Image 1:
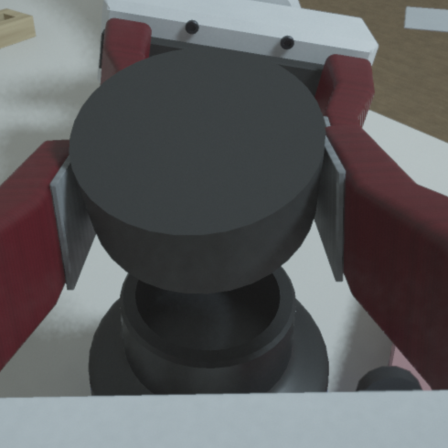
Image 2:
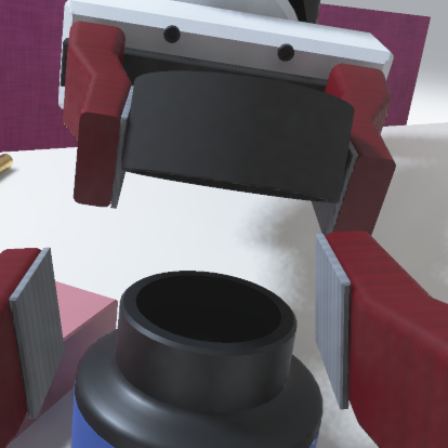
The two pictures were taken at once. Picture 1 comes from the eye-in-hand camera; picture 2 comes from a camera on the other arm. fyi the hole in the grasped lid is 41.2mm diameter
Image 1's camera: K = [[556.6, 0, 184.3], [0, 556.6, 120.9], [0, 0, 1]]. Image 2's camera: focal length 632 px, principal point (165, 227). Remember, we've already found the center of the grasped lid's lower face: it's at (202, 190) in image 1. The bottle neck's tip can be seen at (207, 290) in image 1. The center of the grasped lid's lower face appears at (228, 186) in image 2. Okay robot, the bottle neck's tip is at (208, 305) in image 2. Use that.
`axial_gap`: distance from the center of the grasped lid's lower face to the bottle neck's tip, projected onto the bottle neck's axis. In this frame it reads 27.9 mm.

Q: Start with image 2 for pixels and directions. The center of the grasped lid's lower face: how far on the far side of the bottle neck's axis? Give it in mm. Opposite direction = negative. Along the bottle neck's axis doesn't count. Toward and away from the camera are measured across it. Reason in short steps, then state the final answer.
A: Image 2: lower end at (228, 186), bottle neck at (208, 305)
Image 1: lower end at (202, 190), bottle neck at (207, 290)
Let g be the gap along the axis, d the offset away from image 2's camera, and s the offset to the right in image 2
s ≈ 0.9 mm
In image 2 it looks 25.3 mm out along the axis: 0.9 g + 0.44 d = 25.3
In image 1 it looks 19.5 mm out along the axis: 0.7 g - 0.7 d + 0.08 s = 19.5
Solving: g = 28.0 mm, d = 0.2 mm
=> 0.2
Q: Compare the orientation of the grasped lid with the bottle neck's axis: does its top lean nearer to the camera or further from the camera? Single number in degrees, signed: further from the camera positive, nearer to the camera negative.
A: 17
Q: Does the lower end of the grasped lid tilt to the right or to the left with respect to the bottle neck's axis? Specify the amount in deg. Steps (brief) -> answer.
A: Lower end at (228, 186)
10 mm back along its center line: (235, 139)
If it were straight, that would be at (234, 140)
The difference has a component of 1.2 px to the right
At about 4.83 px/mm, that's 1.2 / 4.83 = 0.2 mm
Its top leans asin(0.2 / 10) = 1° that way, so its lower end points to the left
=> left, 1°
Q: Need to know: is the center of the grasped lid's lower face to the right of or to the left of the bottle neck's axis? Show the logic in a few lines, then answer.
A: Lower end at (228, 186), bottle neck at (208, 305)
Gap along the axis ≈ 27.9 mm
Pushed straight on, it lands at (212, 305)
Its miss has a component of 4.1 px to the right
Scale that way ≈ 4.45 px/mm
Offset = 4.1 / 4.45 = 0.9 mm
=> right
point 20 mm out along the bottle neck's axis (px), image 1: (207, 220)
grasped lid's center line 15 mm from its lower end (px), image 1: (196, 140)
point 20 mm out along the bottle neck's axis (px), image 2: (219, 222)
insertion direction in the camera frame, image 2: [-0.09, 0.94, 0.34]
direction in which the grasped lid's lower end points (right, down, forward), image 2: [-0.15, 0.99, 0.04]
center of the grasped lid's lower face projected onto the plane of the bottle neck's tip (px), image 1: (203, 291)
